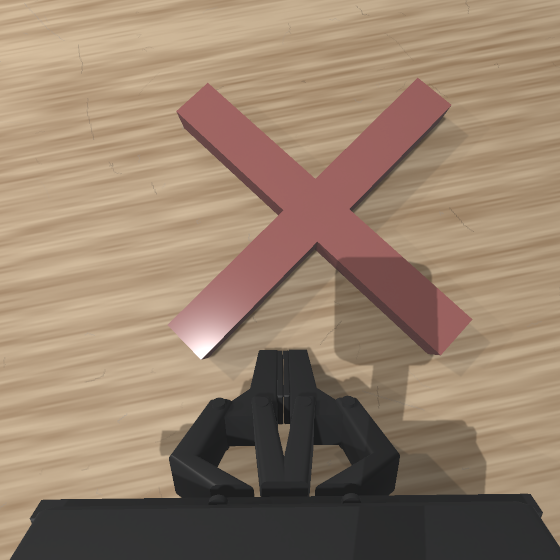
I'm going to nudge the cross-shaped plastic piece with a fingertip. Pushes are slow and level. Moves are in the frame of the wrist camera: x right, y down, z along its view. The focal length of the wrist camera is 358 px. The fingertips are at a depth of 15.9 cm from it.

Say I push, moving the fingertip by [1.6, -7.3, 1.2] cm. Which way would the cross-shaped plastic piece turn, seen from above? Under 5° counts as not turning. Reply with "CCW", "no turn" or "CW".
no turn

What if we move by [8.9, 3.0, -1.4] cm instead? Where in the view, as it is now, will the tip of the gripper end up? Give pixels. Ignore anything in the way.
[502, 444]

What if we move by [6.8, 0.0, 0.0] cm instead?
[436, 362]
